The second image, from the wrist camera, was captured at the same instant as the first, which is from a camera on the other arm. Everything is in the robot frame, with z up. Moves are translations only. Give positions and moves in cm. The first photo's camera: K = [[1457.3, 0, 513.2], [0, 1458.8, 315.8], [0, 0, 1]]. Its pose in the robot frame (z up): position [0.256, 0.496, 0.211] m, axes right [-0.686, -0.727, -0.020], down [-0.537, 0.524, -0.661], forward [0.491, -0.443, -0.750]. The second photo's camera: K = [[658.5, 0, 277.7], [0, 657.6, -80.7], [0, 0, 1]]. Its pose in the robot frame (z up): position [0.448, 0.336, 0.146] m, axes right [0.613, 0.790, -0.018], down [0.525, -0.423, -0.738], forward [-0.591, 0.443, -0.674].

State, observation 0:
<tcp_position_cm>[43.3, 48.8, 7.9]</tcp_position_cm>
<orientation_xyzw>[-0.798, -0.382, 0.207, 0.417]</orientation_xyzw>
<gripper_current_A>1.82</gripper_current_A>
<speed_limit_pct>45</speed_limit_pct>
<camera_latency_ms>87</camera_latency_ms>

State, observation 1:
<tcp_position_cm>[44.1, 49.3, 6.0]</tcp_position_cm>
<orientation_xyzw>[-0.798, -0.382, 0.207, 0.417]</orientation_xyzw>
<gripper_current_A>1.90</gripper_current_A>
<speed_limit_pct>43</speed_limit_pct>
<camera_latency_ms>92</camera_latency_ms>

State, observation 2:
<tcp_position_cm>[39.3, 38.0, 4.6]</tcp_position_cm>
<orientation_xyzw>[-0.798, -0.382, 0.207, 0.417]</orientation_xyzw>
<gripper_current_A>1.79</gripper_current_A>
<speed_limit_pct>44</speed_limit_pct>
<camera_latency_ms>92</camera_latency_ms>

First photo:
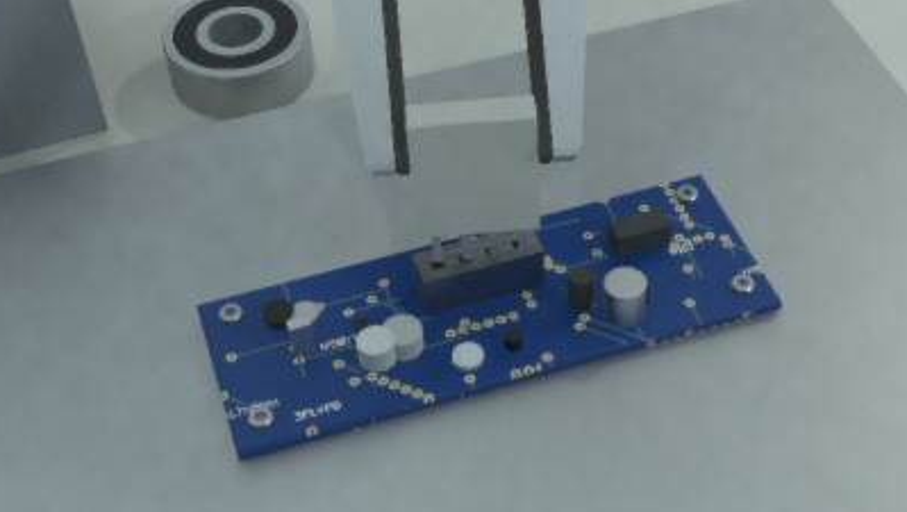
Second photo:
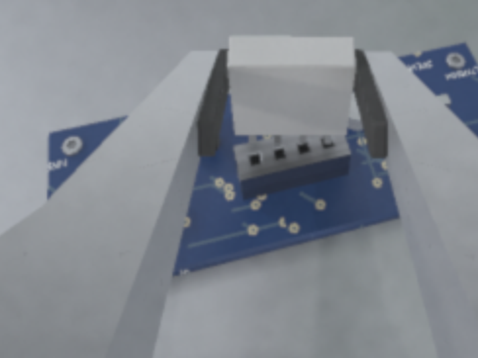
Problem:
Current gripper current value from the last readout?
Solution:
1.79 A

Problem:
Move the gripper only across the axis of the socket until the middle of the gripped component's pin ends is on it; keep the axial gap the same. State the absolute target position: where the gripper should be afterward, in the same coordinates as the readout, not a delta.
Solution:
[39.5, 37.9, 4.6]
